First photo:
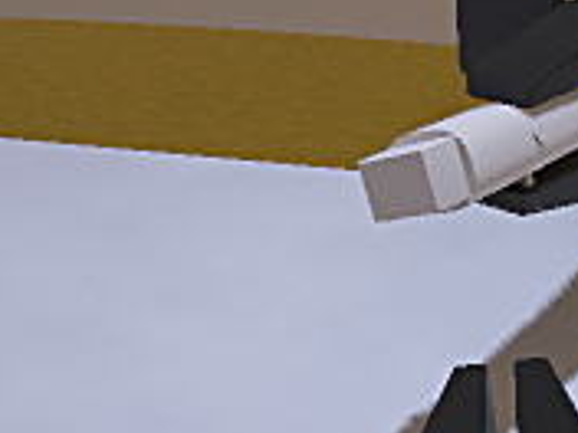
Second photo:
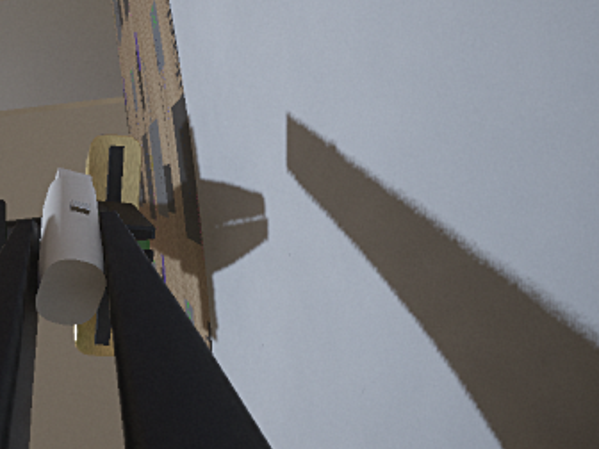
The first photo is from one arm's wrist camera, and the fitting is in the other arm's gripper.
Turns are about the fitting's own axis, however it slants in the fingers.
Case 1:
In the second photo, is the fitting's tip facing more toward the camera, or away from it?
away
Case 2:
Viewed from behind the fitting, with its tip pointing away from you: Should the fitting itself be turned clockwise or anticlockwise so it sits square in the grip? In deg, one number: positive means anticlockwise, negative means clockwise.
22
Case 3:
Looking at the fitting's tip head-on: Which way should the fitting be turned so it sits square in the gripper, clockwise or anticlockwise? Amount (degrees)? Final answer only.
clockwise, 22°
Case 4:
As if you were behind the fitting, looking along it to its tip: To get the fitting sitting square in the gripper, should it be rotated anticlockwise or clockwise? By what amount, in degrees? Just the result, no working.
anticlockwise, 22°
